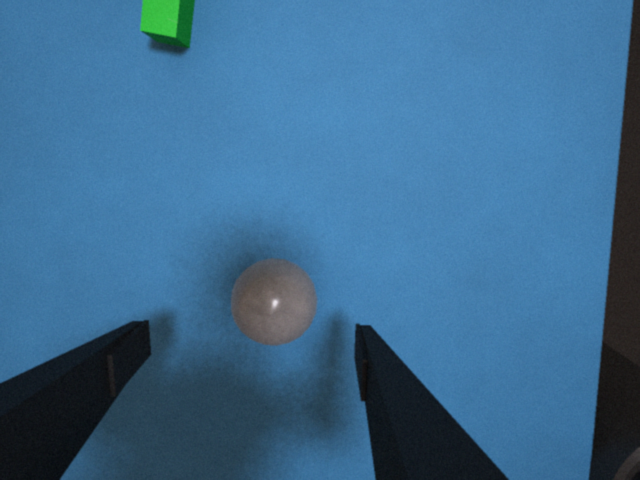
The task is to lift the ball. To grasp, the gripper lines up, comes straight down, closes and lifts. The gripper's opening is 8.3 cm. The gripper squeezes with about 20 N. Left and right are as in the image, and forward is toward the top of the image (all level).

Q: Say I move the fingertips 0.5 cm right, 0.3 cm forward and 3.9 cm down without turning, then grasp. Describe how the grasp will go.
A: It's held firmly, and lifts cleanly.

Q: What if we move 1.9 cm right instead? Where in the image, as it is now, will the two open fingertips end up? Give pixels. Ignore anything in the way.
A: (196, 337) and (401, 340)

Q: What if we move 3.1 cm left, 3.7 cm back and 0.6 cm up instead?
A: (77, 426) and (279, 430)

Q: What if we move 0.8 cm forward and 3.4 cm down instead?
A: (177, 290) and (349, 293)

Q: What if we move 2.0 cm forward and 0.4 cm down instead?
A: (150, 287) and (354, 291)

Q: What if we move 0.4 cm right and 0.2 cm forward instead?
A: (158, 332) and (363, 336)

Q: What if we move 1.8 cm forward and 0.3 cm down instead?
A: (149, 293) and (354, 296)

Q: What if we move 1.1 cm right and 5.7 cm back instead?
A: (187, 458) and (378, 462)

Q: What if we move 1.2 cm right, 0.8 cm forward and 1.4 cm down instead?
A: (189, 307) and (380, 310)
